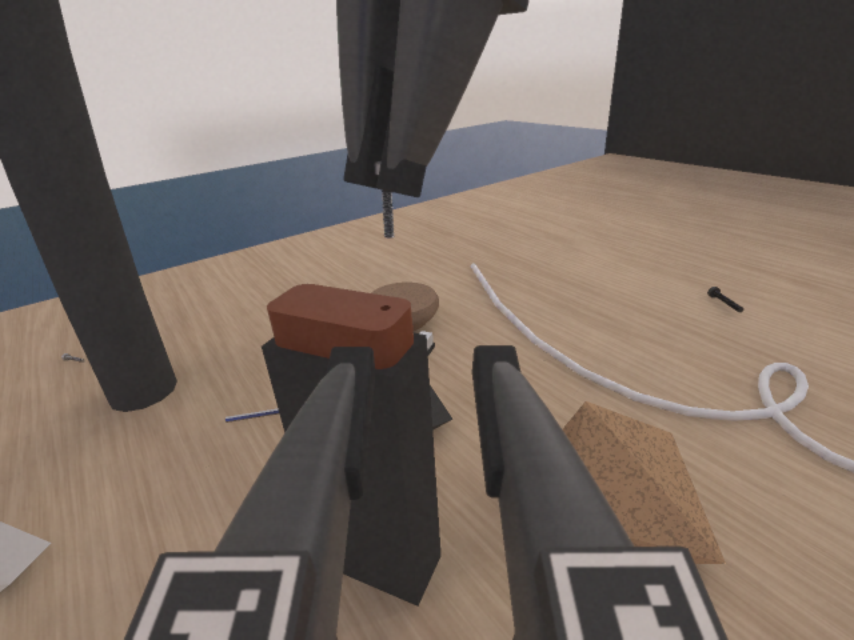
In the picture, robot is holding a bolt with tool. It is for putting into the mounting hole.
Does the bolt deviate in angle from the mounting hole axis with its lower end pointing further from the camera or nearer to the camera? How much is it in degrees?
nearer, 3 deg
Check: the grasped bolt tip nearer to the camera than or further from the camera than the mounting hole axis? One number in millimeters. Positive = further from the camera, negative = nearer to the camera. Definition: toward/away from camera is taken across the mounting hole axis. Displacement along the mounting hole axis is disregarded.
-0.7
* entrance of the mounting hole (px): (385, 307)
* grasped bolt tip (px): (389, 237)
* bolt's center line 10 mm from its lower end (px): (387, 201)
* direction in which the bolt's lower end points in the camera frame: [0.02, 0.90, 0.44]
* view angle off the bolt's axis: 74 deg
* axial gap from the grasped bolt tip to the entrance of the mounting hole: 22.7 mm
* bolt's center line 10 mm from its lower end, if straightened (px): (385, 202)
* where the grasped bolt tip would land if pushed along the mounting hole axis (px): (396, 307)
